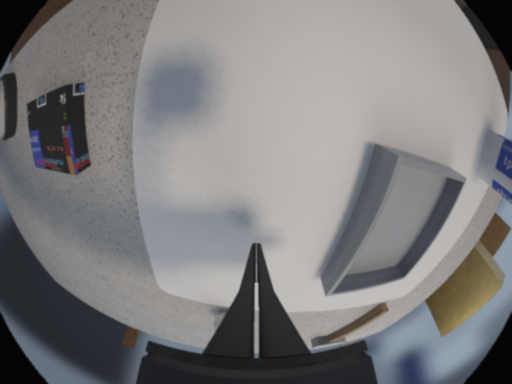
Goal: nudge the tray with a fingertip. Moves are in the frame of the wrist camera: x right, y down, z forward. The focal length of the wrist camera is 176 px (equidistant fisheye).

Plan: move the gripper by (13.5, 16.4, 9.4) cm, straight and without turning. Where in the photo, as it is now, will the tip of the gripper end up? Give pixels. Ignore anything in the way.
(342, 318)

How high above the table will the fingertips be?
0.8 cm

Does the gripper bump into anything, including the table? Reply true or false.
false

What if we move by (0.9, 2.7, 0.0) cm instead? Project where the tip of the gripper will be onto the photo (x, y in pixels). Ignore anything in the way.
(269, 281)

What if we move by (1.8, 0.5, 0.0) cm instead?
(284, 251)
